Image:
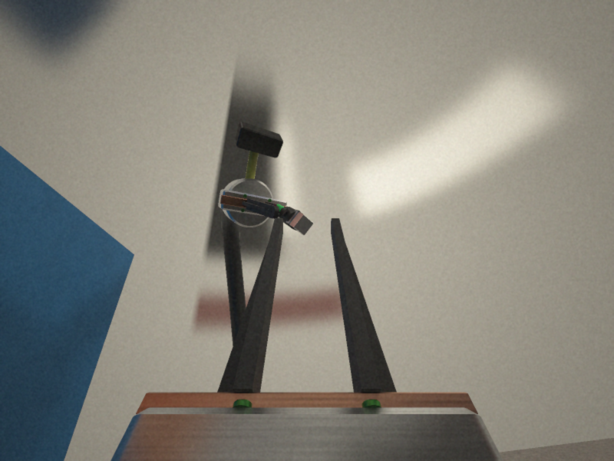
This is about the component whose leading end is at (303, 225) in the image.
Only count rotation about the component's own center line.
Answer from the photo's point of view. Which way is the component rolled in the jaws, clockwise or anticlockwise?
clockwise
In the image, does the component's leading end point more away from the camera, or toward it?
toward
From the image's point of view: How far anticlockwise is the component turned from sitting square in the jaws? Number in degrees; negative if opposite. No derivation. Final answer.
-28
